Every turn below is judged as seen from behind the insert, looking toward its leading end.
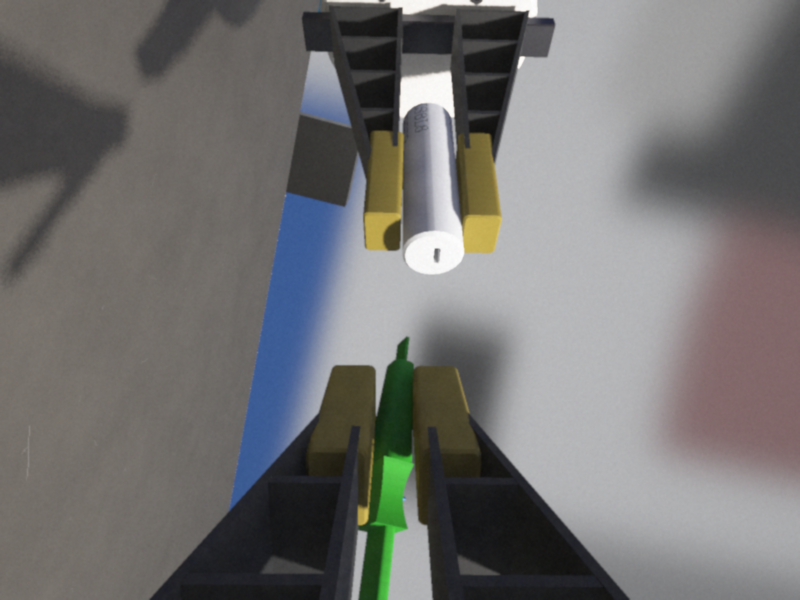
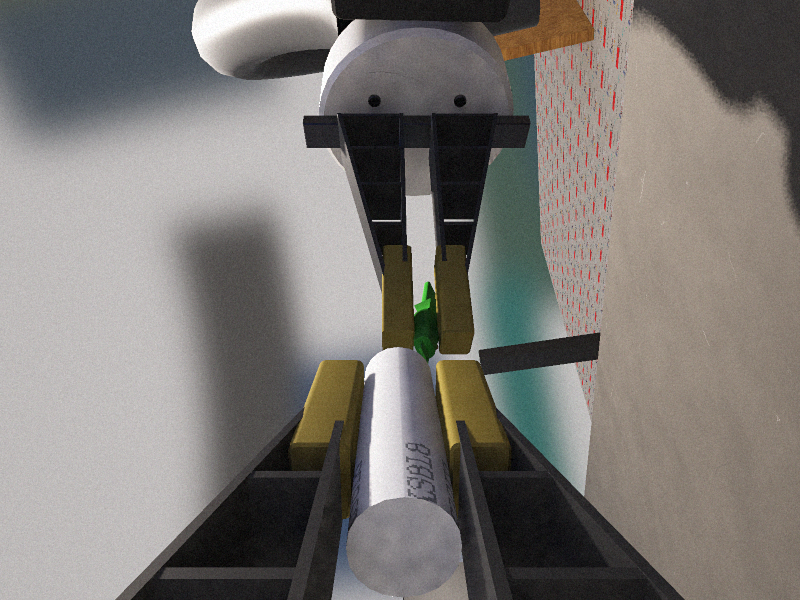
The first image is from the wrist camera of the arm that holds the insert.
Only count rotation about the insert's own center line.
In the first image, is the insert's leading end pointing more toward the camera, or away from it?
away
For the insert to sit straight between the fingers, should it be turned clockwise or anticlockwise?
anticlockwise
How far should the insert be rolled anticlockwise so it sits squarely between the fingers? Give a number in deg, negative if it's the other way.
26
